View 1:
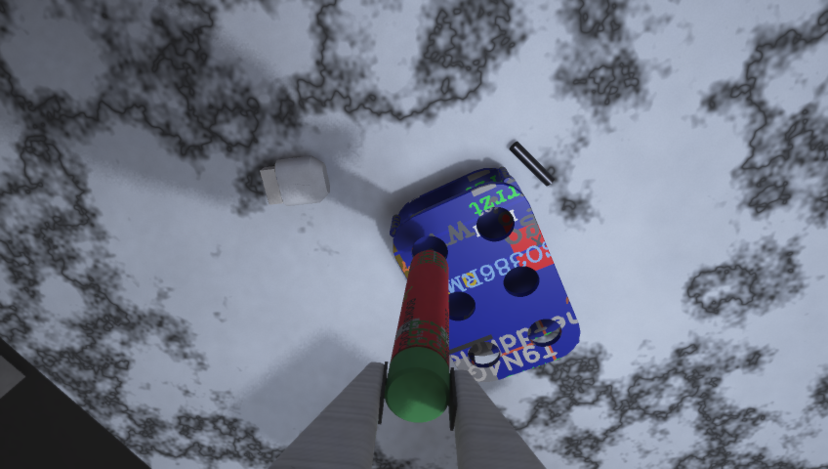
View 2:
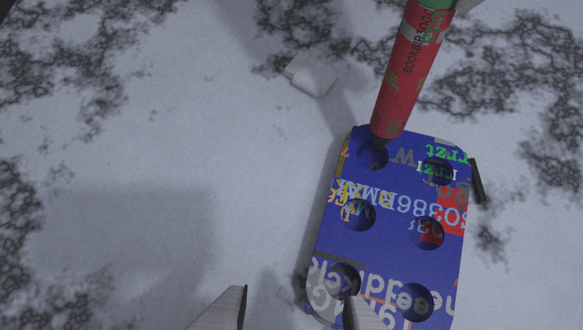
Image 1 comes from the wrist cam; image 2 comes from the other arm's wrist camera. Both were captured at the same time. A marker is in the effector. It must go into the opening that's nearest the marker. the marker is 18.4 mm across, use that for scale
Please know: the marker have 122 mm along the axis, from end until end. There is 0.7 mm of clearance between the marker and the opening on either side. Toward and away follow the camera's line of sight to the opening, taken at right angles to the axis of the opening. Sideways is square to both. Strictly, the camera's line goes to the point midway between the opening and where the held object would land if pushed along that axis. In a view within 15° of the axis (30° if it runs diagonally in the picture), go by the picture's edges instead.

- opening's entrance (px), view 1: [429, 252]
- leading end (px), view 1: [431, 249]
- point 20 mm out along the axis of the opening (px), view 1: [429, 270]
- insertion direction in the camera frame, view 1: [0.03, -0.41, 0.91]
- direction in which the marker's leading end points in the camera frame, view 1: [0.07, -0.31, 0.95]
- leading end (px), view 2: [376, 151]
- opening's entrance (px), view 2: [372, 155]
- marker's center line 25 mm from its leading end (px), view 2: [386, 126]
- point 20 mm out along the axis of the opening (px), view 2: [378, 139]
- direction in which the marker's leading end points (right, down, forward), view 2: [-0.03, 0.50, 0.86]
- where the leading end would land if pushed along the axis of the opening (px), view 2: [376, 152]
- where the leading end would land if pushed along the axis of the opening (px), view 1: [430, 247]

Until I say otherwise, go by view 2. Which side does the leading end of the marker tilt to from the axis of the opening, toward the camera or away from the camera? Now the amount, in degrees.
7 degrees toward

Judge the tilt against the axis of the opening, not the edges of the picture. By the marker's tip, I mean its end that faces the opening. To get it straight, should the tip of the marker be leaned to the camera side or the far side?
Lean it 7° to the far side.

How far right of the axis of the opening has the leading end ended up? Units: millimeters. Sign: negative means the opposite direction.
+2

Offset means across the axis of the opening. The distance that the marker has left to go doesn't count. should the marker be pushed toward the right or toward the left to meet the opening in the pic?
toward the left

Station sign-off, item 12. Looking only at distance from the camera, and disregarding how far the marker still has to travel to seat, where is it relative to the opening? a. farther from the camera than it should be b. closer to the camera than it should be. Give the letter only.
a

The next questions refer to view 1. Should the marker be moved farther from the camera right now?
Yes

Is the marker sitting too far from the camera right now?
No
